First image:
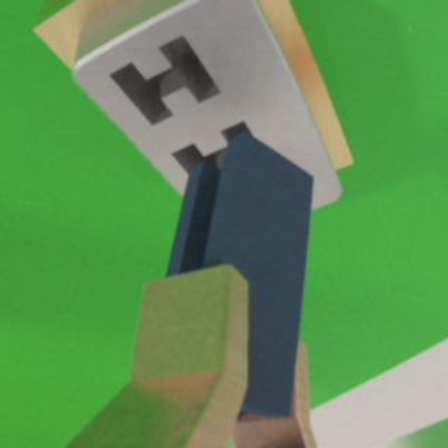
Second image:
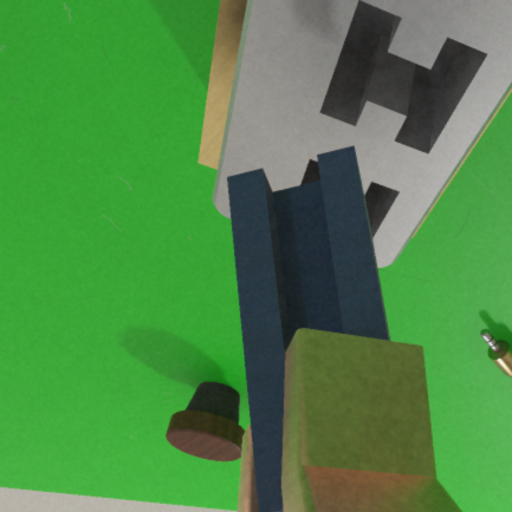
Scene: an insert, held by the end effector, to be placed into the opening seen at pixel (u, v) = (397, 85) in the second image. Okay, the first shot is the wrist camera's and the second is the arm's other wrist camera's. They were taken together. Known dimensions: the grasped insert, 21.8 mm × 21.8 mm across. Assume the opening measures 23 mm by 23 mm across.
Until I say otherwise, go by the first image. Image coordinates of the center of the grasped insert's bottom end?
[250, 172]
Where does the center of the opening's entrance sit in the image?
[224, 161]
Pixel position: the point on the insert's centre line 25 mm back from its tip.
[236, 262]
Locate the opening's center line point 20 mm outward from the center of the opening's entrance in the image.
[234, 212]
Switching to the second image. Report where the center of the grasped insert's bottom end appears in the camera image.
[303, 201]
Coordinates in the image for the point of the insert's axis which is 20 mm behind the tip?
[317, 298]
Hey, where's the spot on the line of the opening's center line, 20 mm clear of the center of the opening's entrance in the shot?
[381, 168]
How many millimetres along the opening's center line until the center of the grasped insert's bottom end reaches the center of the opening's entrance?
20.9 mm
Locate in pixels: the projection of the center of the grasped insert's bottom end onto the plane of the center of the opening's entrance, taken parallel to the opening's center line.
[324, 120]
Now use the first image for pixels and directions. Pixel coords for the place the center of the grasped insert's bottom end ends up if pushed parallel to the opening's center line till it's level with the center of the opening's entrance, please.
[237, 119]
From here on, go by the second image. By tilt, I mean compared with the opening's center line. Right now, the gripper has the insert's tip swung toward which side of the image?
Left
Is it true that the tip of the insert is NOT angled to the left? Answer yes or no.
no
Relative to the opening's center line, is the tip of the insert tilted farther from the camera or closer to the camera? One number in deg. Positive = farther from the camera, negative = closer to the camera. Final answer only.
-3
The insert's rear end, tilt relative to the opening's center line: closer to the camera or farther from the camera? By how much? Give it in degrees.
Farther, 3°
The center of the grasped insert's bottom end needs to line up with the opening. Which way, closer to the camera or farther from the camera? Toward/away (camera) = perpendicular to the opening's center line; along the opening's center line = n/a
Closer
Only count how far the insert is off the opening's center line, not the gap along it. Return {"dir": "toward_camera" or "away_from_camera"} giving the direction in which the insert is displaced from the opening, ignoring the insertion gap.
{"dir": "away_from_camera"}
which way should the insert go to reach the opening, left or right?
right
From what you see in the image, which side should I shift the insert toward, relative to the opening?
The right
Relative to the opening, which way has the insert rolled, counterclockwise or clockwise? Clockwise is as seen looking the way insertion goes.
Counterclockwise
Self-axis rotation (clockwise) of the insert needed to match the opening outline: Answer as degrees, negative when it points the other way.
27
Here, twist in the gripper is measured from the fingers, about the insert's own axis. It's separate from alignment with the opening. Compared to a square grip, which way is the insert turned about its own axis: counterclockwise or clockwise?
Counterclockwise
